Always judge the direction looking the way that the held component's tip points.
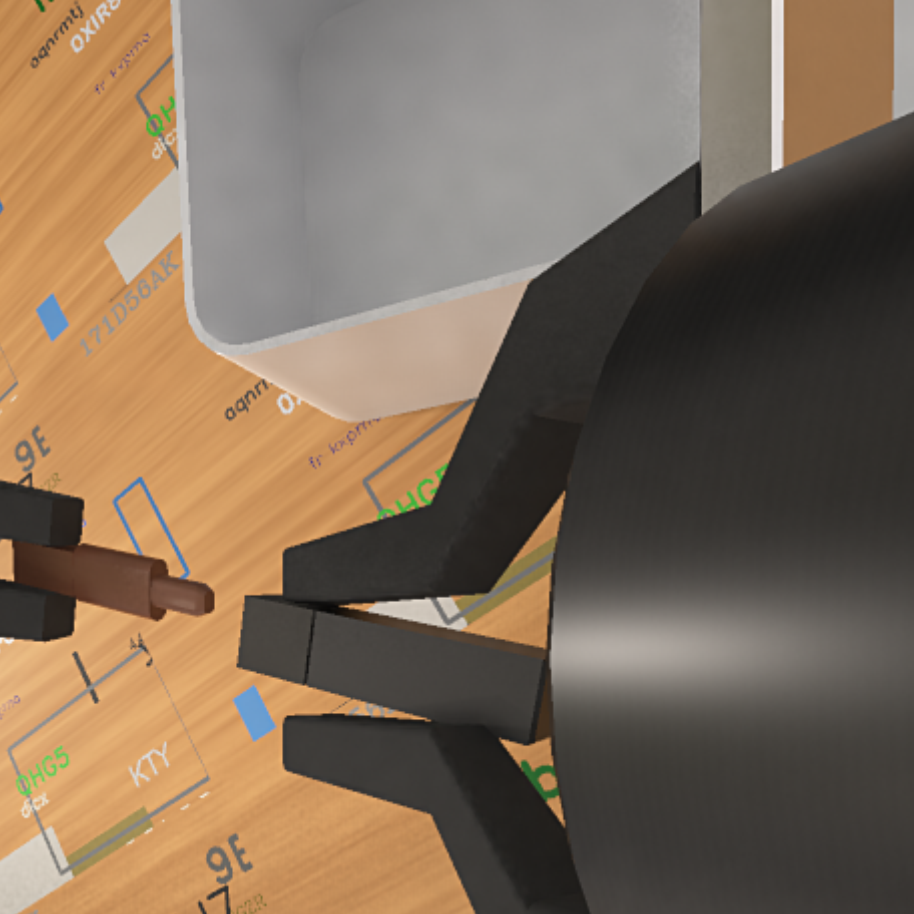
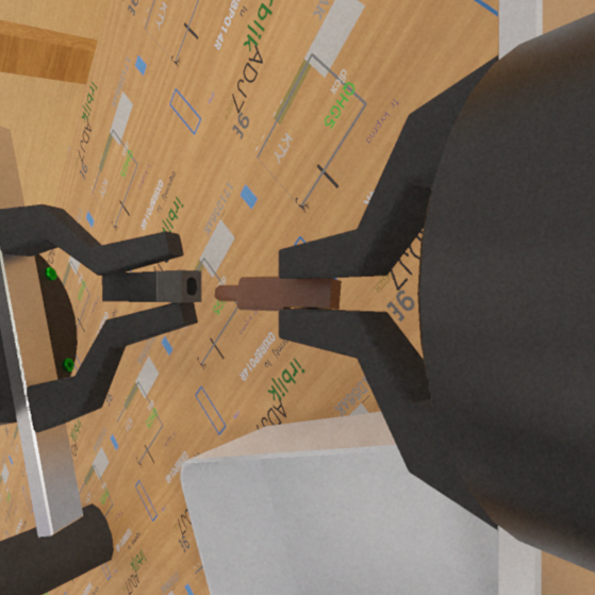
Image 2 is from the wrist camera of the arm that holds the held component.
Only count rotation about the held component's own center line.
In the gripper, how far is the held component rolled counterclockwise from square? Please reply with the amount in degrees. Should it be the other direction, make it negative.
-8
